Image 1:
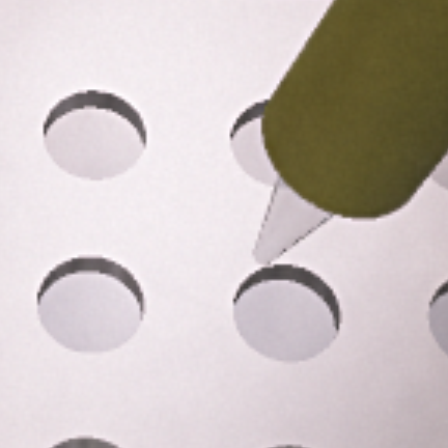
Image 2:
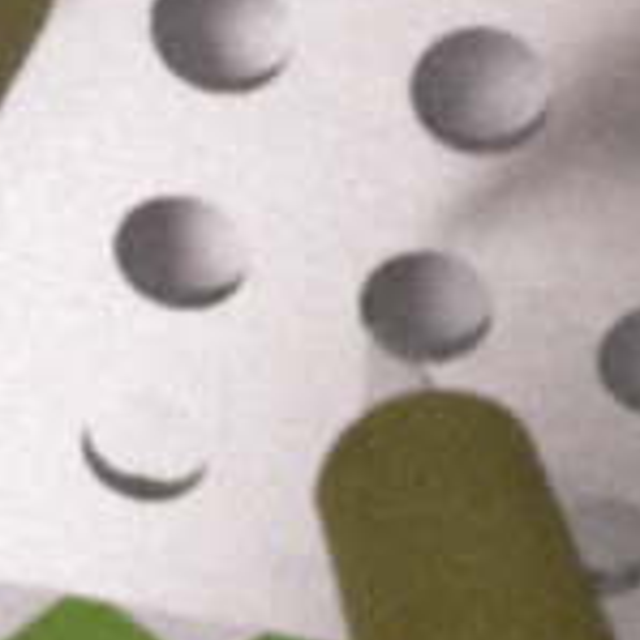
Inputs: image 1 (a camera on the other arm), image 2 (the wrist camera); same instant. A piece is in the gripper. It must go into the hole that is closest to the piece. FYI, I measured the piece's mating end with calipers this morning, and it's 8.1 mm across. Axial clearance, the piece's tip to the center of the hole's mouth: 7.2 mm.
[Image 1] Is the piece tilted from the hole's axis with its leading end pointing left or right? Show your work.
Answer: Leading end at [261, 257]
30 mm back along its center line: [403, 60]
If it were straight, that would be at [307, 72]
The difference has a component of 89.4 px right
At about 13.49 px/mm, that's 89.4 / 13.49 = 6.6 mm
Its tail end leans asin(6.6 / 30) = 13° that way, so its leading end points left
Answer: Left
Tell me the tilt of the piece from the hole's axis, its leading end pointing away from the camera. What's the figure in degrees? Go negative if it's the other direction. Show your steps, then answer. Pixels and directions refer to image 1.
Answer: Leading end at [261, 257]
30 mm back along its center line: [403, 60]
If it were straight, that would be at [307, 72]
The difference has a component of 42.7 px away from the camera
At about 11.18 px/mm, that's 42.7 / 11.18 = 3.8 mm
Its tail end leans asin(3.8 / 30) = 7° that way, so its leading end points towards the camera
Answer: -7
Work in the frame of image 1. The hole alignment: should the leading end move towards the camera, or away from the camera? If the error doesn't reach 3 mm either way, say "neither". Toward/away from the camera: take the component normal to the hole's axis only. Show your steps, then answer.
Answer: Image 1: leading end at [261, 257], hole at [286, 312]
Image 2: leading end at [378, 333], hole at [425, 308]
Let g be the gap along the axis, d the offset away from image 1's camera, and s the offset to the right in image 1
s ≈ -3.3 mm
In image 1 it looks 4.0 mm out along the axis: 0.45 g + 0.89 d + 0.02 s = 4.0
In image 2 it looks 2.1 mm out along the axis: 0.52 g - 0.81 d + 0.29 s = 2.1
Solving: g = 7.3 mm, d = 0.9 mm
Answer: neither
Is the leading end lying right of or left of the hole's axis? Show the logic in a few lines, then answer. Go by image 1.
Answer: Leading end at [261, 257], hole at [286, 312]
Gap along the axis ≈ 7.2 mm
Pushed straight in, it lands at [252, 294]
Its miss has a component of 37.8 px left
Scale that way ≈ 11.41 px/mm
Offset = 37.8 / 11.41 = 3.3 mm
Answer: Left
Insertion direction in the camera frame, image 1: [-0.03, 0.52, 0.85]
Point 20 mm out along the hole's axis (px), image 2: [401, 471]
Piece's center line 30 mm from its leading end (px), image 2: [468, 603]
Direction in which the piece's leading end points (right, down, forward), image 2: [-0.25, -0.52, 0.82]
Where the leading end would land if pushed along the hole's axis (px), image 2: [388, 279]
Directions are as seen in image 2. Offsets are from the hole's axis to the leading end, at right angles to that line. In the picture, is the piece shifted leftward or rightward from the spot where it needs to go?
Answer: It's shifted leftward.
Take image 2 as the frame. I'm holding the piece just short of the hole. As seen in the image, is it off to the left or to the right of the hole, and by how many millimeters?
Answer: To the left, 2.9 mm
